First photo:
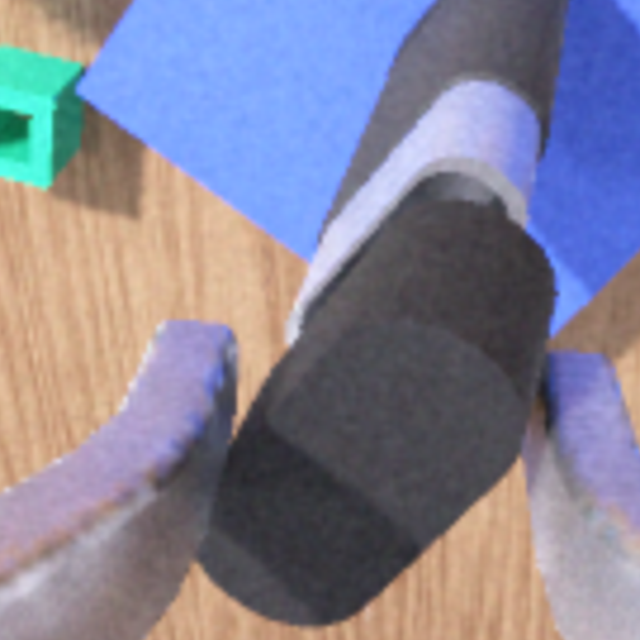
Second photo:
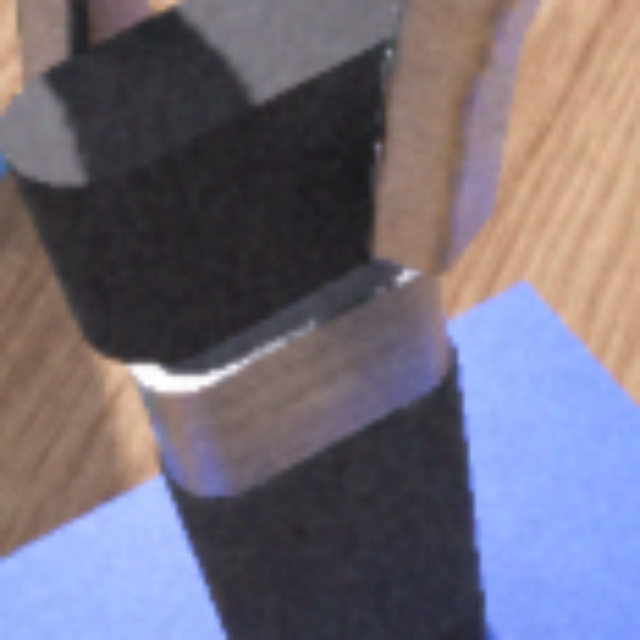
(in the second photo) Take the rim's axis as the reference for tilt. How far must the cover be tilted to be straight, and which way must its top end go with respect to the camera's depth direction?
4 degrees, top end toward the camera

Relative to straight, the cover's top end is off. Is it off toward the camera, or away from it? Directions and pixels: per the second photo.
away

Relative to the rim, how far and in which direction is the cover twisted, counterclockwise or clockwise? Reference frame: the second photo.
It's twisted 2° counterclockwise.

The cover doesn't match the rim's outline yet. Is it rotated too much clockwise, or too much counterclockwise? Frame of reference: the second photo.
It's rotated too much counterclockwise.

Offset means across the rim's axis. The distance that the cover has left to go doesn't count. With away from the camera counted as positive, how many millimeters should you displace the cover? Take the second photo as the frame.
2.6 mm

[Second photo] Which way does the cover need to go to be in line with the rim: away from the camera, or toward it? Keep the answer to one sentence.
It needs to go away from the camera.

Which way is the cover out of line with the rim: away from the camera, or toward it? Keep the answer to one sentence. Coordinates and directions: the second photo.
It is out of line toward the camera.

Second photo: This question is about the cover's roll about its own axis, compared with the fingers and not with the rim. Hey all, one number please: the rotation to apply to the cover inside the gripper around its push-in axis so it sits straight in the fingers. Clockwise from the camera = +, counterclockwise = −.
-30°

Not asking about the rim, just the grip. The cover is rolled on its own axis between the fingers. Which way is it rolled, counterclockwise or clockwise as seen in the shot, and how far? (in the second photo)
Clockwise, 30°

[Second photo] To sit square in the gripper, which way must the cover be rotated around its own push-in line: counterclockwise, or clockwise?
It must be rotated counterclockwise, by 30 degrees.
